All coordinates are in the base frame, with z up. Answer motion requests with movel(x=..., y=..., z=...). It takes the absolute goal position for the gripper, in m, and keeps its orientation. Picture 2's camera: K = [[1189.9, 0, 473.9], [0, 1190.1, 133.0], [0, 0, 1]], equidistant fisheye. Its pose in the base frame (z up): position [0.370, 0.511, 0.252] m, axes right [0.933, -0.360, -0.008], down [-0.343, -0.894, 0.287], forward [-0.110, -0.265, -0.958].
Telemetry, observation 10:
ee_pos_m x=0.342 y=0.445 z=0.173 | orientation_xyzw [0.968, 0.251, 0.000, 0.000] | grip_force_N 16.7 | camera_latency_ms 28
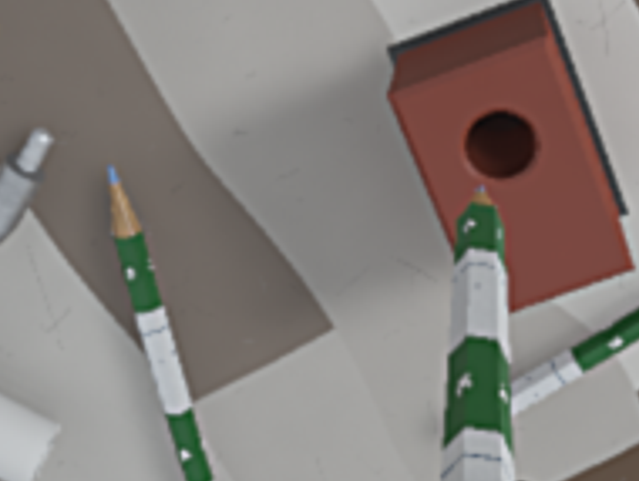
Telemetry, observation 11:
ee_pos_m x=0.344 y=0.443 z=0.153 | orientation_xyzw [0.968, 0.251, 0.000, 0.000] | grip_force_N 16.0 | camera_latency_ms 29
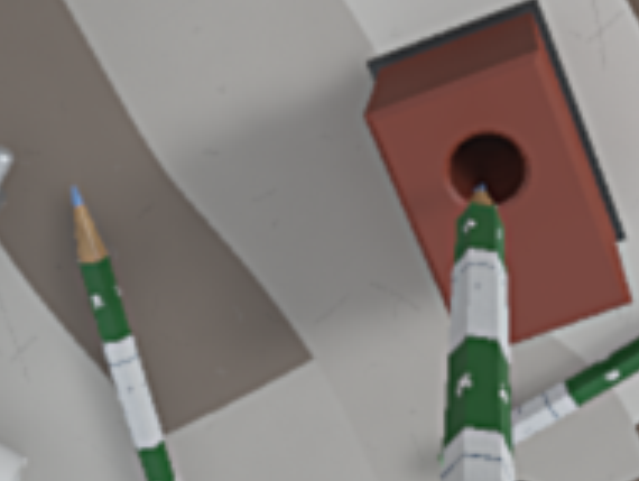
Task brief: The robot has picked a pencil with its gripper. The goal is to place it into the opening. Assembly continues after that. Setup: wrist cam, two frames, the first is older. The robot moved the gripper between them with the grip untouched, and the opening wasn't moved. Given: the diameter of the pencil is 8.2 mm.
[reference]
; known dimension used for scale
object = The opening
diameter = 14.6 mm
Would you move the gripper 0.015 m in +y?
movel(x=0.344, y=0.458, z=0.153)
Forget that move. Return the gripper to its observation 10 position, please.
movel(x=0.342, y=0.445, z=0.173)
